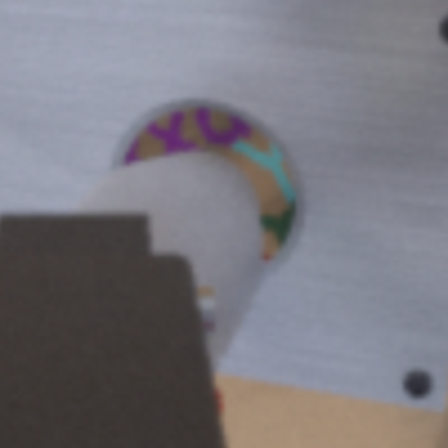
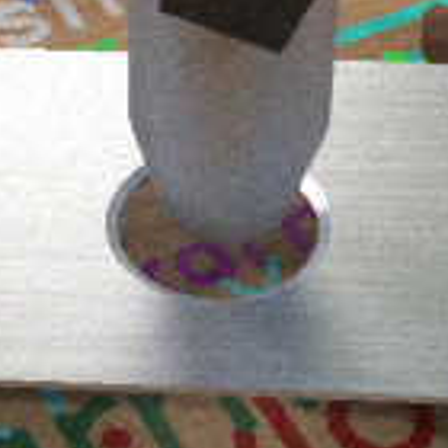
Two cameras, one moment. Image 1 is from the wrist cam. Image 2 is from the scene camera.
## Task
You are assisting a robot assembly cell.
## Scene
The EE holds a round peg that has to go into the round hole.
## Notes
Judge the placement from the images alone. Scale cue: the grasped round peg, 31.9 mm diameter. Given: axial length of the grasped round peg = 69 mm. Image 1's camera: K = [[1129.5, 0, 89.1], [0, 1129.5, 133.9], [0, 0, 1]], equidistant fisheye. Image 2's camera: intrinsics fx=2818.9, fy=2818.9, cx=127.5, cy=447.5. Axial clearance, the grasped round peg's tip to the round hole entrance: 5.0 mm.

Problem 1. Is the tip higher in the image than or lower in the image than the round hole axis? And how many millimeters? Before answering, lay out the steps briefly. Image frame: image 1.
Tip at (201,207), round hole at (204,197)
Gap along the axis ≈ 5.0 mm
Pushed straight in, it lands at (210,196)
Its miss has a component of 2.1 px toward the top of the picture
Scale that way ≈ 5.11 px/mm
Offset = 2.1 / 5.11 = 0.4 mm
Final answer: 0.4 mm higher
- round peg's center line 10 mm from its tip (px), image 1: (184,230)
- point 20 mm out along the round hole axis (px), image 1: (167,244)
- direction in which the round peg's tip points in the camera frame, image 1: [0.38, -0.34, 0.86]
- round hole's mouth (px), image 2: (218,222)
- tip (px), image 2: (225,199)
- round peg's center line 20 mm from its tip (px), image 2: (229,107)
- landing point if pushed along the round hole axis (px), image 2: (224,221)
